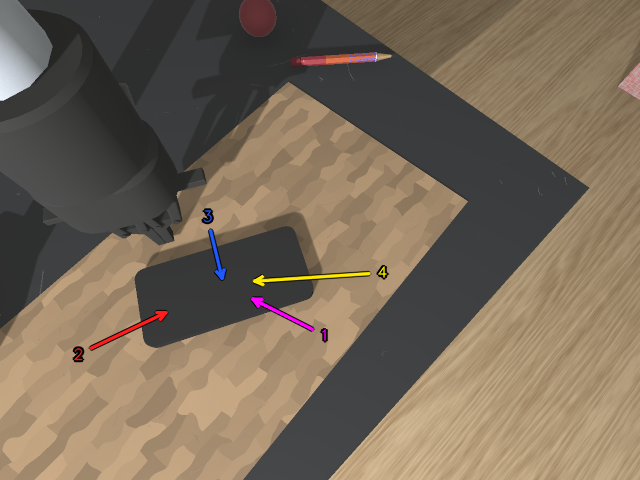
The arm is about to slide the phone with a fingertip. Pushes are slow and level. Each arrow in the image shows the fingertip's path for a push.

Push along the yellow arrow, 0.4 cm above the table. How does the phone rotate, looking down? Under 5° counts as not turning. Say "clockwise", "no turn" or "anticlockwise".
no turn
